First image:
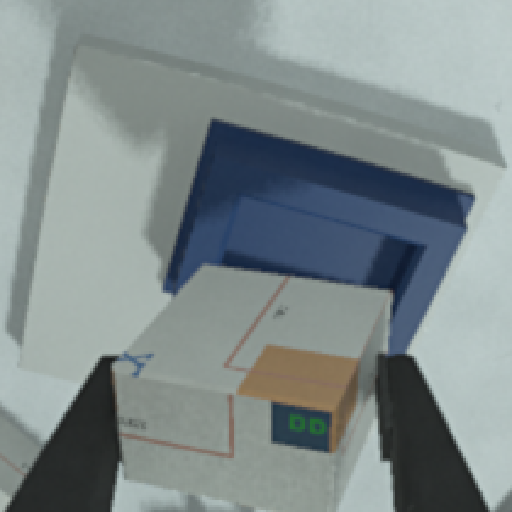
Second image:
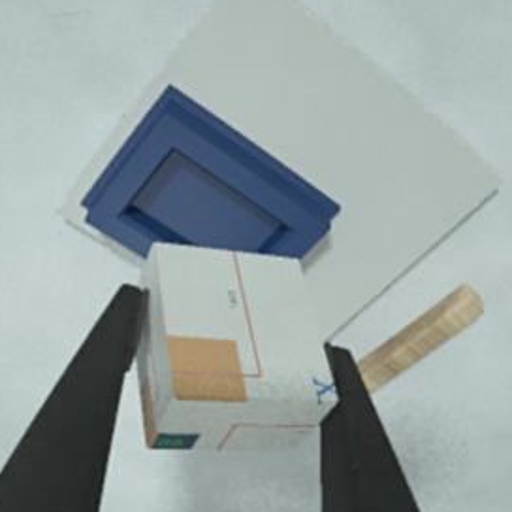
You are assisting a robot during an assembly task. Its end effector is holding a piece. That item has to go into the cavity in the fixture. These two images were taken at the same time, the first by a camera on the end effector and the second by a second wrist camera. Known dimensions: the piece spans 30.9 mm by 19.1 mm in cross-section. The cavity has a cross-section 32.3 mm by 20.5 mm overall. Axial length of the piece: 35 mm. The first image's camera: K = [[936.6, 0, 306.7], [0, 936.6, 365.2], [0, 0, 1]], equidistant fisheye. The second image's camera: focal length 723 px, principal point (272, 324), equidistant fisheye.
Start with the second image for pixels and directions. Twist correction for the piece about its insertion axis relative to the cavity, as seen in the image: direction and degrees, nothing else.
clockwise 17.9°
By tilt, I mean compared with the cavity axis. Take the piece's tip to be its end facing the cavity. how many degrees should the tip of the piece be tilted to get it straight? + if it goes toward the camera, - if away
-13.1°
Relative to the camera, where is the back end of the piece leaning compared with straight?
Away from the camera
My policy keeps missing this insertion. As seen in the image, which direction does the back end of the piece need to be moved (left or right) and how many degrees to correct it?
Left, 13.4 degrees
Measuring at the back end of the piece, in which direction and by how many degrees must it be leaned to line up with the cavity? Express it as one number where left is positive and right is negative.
+13.4°
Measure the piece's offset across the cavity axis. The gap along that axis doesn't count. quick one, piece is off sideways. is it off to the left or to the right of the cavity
to the right
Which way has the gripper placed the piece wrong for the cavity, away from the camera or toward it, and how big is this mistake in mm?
Away from the camera, 1.6 mm.
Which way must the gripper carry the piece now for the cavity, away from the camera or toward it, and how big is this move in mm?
Toward the camera, 1.6 mm.
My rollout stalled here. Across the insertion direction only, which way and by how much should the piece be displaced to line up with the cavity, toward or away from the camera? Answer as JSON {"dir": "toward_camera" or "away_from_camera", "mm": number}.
{"dir": "toward_camera", "mm": 1.6}
